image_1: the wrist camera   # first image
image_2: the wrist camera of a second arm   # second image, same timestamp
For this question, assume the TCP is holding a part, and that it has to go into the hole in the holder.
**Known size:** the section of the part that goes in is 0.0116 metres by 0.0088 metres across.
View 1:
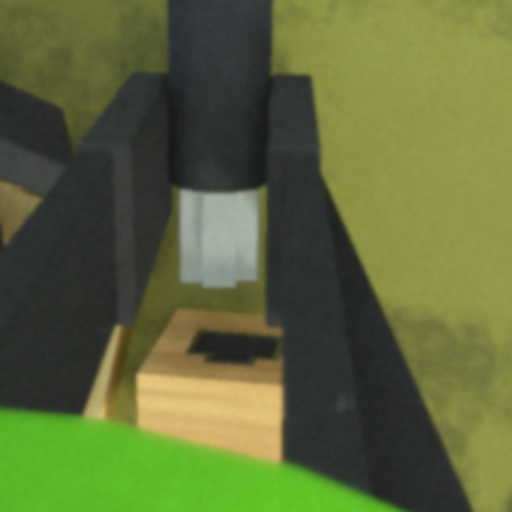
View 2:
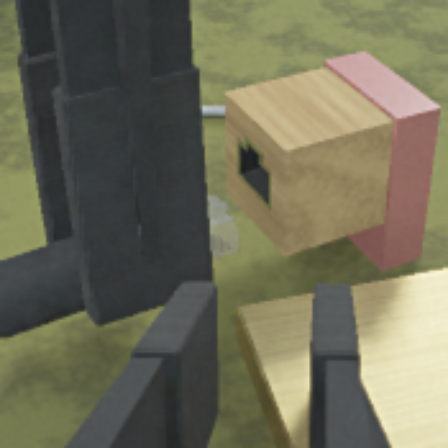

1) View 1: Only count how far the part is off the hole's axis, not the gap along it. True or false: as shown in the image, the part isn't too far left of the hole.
False
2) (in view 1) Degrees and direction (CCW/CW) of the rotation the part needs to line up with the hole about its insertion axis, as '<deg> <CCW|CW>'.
13 CW
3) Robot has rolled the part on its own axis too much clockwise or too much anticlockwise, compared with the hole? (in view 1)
anticlockwise
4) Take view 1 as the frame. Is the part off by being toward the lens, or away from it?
Away from the lens, 7.0 mm.
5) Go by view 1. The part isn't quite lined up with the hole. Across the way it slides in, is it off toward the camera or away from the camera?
away
